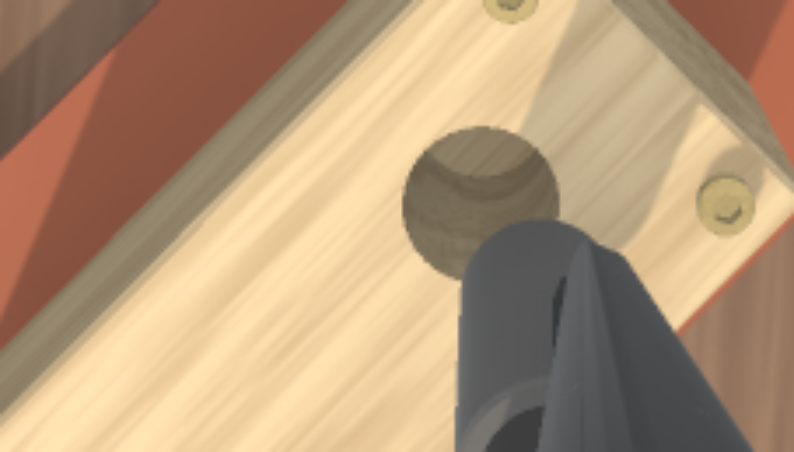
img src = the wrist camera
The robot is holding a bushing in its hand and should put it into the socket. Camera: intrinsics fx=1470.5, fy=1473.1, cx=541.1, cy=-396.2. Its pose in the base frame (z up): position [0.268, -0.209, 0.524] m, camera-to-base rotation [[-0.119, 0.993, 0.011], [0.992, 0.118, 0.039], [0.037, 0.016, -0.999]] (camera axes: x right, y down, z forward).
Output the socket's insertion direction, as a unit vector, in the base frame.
[0.00, 0.00, -1.00]
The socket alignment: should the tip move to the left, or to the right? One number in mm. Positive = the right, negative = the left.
-4.8
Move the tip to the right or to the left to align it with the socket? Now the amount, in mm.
4.8 mm left
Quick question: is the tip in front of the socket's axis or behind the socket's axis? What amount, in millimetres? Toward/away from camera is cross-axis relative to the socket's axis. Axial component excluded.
6.5 mm behind
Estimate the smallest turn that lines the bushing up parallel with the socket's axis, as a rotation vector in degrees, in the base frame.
[0, 0, 0]
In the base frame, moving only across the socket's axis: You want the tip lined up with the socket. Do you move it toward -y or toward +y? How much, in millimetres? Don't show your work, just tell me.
5.8 mm -y
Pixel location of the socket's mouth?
(481, 205)
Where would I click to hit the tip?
(539, 297)
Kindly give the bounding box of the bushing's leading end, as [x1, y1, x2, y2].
[460, 219, 617, 375]
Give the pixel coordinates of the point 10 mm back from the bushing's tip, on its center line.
(543, 358)
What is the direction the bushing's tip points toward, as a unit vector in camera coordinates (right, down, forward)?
[-0.04, -0.02, 1.00]
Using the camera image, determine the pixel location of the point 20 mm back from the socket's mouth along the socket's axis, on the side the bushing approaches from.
(480, 316)
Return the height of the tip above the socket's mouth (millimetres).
4.3
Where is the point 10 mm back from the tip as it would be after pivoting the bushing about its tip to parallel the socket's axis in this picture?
(543, 358)
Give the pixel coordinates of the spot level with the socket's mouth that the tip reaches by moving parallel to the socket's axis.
(537, 274)
